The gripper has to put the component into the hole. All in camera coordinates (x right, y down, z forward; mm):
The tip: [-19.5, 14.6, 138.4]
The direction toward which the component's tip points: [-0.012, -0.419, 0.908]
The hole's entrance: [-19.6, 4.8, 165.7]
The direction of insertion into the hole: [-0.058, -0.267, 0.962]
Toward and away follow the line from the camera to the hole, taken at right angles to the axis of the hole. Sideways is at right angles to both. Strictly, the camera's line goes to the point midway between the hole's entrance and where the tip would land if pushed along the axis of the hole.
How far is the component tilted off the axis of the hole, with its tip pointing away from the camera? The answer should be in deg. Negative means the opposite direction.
-10
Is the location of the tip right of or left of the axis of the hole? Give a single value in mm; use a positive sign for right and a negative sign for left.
-1.0
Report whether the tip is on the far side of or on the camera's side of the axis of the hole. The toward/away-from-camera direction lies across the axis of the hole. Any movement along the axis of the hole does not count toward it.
far side
